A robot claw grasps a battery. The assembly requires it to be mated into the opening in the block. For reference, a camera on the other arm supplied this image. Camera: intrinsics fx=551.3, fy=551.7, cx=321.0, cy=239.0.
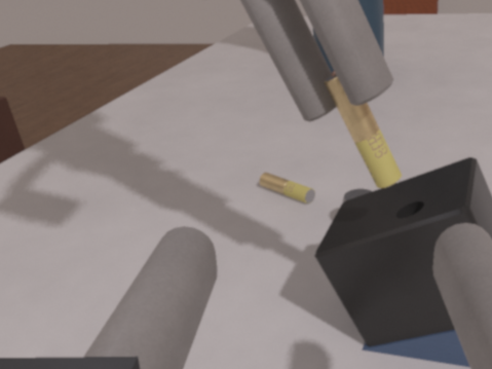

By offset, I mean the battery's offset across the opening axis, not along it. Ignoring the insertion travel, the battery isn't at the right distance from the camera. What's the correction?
Move it farther from the camera.

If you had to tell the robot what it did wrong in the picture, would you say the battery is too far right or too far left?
I'd say it's too far left.

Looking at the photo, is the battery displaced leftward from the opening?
Yes

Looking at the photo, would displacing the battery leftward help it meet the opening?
No
